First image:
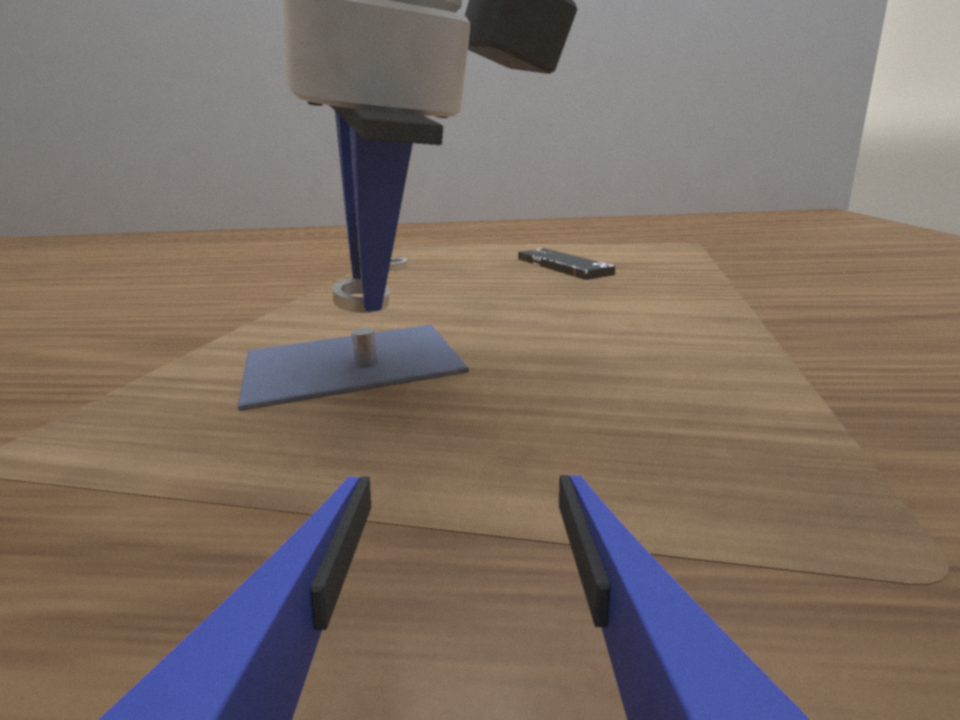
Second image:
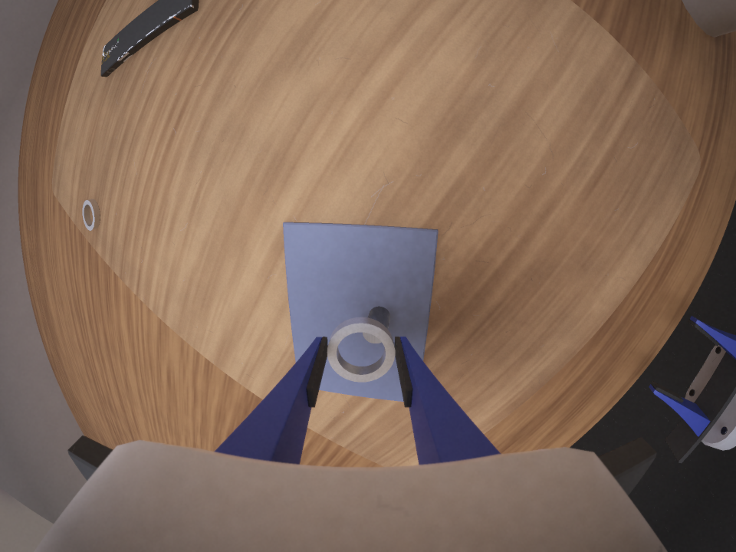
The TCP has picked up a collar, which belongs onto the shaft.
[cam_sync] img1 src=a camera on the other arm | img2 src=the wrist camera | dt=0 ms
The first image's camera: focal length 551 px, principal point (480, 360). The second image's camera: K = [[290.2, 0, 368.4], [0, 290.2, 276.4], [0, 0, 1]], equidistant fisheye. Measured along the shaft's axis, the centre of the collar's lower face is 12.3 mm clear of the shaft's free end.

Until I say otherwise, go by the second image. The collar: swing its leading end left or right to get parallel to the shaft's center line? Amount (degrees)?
Right, 8.1°
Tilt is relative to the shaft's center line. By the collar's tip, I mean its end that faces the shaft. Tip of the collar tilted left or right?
Left
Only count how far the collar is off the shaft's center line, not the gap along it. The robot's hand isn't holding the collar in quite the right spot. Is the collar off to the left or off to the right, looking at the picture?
It's off to the left.
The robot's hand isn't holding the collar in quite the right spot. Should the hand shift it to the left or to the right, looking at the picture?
It should shift it to the right.
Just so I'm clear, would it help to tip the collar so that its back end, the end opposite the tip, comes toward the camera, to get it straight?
No
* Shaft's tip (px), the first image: (362, 331)
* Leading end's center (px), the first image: (361, 301)
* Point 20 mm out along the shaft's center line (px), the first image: (356, 286)
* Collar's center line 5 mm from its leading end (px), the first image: (361, 291)
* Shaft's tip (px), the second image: (374, 333)
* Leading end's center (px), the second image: (361, 346)
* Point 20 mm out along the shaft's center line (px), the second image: (365, 362)
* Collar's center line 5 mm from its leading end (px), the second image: (361, 353)
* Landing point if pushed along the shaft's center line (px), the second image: (367, 330)
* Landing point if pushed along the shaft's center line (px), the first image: (364, 328)
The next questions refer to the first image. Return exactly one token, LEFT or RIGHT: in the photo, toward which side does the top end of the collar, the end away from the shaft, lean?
RIGHT
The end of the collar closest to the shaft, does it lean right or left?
It leans left.
